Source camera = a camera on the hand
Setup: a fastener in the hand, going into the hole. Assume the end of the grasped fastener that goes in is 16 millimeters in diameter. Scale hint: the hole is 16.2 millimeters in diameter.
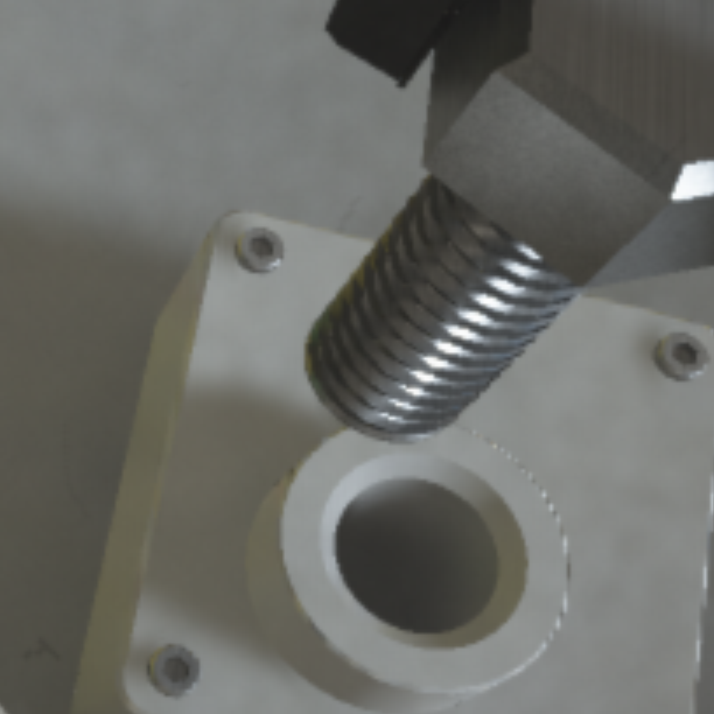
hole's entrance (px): [423, 549]
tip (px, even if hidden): [380, 373]
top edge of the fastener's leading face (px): [365, 308]
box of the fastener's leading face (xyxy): [306, 308, 455, 440]
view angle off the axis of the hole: 26°
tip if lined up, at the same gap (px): [471, 514]
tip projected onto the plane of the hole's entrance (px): [340, 415]

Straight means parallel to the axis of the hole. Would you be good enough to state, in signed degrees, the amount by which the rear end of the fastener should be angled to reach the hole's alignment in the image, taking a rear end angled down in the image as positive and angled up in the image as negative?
+8°

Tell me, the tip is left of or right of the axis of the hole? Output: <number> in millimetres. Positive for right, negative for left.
-6.3

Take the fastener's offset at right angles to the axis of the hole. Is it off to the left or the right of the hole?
left

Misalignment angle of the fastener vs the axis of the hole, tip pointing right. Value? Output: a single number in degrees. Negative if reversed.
-6

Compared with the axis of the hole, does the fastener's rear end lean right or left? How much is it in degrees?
right, 6°

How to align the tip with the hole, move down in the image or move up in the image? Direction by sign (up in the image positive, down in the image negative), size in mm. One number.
-14.1

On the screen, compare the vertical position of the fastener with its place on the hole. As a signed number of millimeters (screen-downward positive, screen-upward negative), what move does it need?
+14.1 mm
